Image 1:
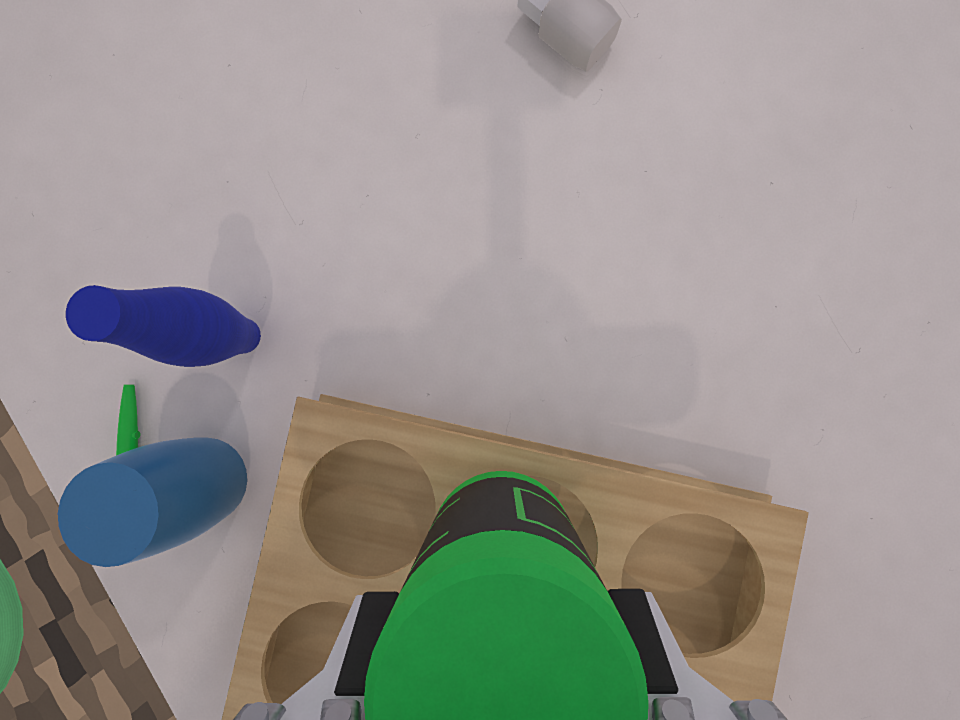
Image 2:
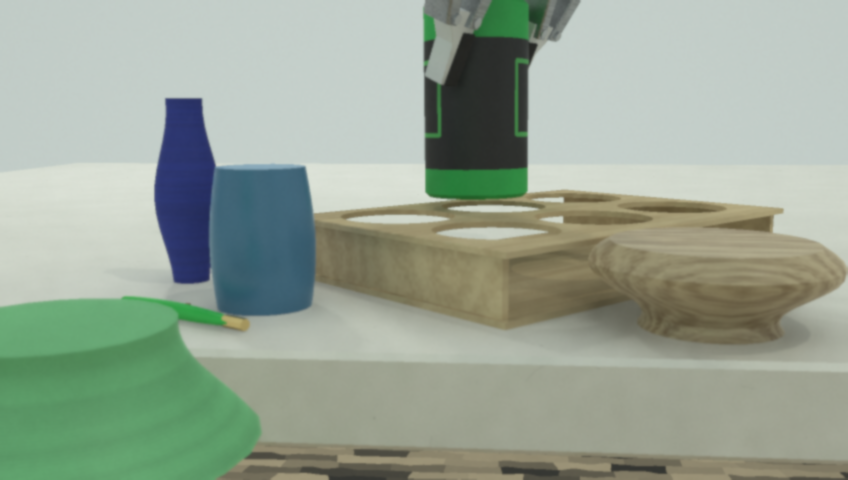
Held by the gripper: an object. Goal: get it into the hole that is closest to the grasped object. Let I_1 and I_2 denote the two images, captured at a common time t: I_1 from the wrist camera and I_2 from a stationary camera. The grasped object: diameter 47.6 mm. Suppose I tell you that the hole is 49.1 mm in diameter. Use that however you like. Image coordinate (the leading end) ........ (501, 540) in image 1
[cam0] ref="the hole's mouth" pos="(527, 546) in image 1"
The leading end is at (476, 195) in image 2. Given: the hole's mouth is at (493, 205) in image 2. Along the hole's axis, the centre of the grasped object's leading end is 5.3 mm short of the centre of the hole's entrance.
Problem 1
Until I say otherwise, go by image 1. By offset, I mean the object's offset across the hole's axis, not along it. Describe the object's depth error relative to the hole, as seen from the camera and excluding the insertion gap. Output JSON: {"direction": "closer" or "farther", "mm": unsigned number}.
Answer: {"direction": "closer", "mm": 4}
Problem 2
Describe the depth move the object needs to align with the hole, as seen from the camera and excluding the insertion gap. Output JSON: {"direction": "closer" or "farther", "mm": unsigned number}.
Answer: {"direction": "farther", "mm": 4}
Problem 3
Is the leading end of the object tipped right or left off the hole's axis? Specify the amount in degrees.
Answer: left, 1°
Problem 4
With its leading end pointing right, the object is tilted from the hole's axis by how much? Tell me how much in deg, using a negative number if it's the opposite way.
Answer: -1
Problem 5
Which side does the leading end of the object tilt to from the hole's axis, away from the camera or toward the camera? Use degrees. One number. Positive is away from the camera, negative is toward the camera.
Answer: 1
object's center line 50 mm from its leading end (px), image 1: (503, 606)
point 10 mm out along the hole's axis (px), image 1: (529, 557)
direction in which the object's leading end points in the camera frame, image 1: [0.02, 0.06, 1.00]
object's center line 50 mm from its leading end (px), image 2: (475, 86)
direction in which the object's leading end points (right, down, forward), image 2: [0.01, 0.99, 0.14]
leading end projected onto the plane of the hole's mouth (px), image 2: (476, 207)
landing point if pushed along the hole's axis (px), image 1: (501, 535)
